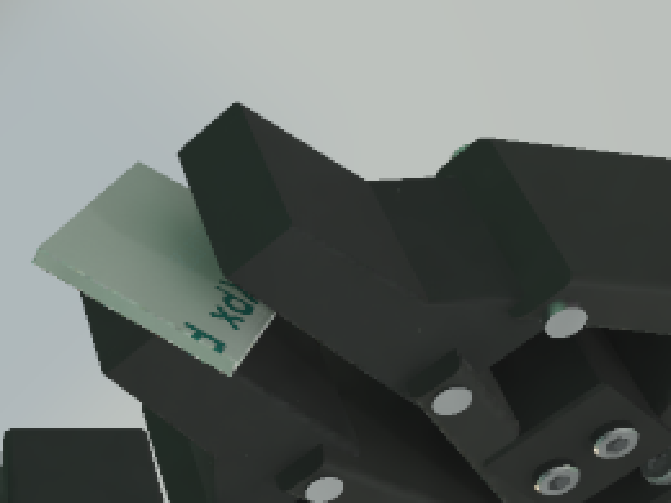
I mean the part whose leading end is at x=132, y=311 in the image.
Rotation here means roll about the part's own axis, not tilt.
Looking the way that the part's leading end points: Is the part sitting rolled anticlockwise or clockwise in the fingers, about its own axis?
clockwise

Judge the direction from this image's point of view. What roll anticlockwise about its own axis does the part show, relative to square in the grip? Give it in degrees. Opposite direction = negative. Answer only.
22
